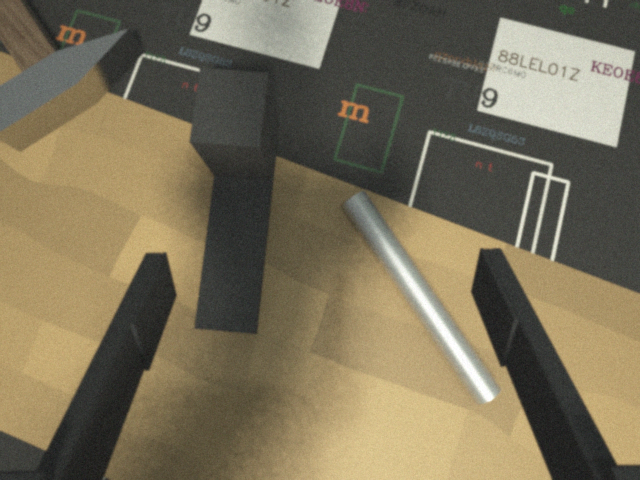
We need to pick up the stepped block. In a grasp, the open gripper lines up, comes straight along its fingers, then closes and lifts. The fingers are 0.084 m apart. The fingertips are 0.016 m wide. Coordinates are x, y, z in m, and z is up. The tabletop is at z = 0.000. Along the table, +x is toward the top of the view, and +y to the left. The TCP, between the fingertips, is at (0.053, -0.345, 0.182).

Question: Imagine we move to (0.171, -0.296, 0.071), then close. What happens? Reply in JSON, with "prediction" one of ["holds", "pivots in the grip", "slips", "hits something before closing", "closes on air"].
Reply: {"prediction": "holds"}

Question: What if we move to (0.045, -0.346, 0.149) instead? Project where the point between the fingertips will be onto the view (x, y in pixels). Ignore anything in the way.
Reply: (325, 307)

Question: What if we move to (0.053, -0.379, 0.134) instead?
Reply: (412, 286)
